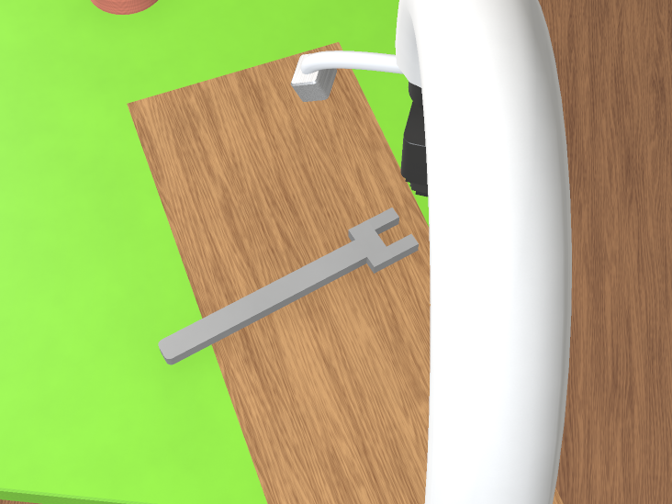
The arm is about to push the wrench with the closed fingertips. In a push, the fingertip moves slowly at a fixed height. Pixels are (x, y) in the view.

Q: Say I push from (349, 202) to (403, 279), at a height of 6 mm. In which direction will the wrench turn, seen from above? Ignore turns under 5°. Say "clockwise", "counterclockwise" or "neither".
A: clockwise
